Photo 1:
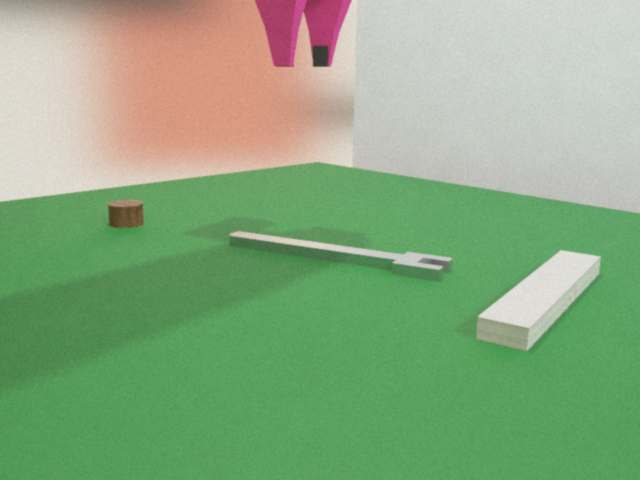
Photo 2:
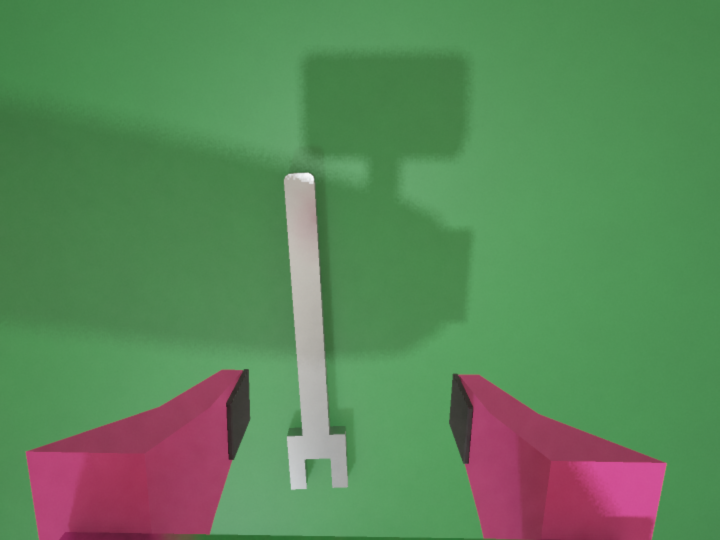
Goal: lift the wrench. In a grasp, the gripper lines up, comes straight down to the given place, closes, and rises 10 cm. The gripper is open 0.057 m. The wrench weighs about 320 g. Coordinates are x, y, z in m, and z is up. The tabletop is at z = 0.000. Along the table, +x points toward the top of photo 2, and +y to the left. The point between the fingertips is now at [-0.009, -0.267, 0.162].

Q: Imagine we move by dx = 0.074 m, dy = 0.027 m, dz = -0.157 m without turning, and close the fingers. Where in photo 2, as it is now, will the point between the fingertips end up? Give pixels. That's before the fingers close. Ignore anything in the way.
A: [304, 143]

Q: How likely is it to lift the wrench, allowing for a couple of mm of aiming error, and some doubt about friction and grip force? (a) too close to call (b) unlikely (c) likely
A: b

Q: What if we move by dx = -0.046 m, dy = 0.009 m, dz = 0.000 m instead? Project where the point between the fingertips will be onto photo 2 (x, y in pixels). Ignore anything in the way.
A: [321, 534]

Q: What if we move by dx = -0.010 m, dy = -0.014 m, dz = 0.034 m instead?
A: [412, 510]

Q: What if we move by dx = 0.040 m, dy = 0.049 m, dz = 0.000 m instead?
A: [162, 260]

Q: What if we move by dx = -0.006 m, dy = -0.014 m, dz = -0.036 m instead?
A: [389, 362]
